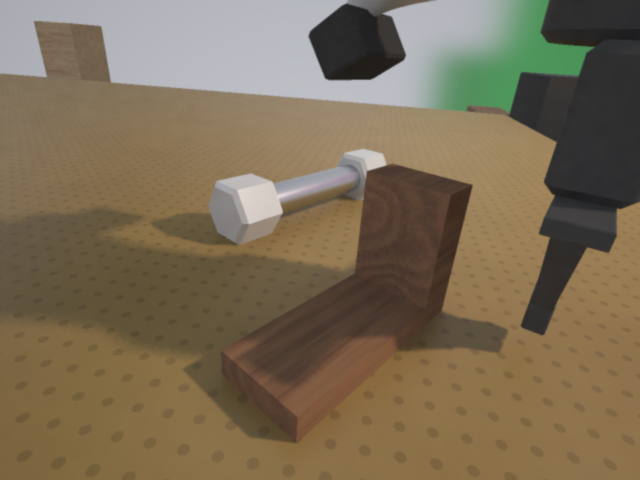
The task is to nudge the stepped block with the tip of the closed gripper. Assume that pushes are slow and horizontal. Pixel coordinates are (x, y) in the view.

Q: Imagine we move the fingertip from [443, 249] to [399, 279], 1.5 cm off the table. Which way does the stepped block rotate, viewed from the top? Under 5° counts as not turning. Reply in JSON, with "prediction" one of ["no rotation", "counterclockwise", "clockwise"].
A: {"prediction": "no rotation"}
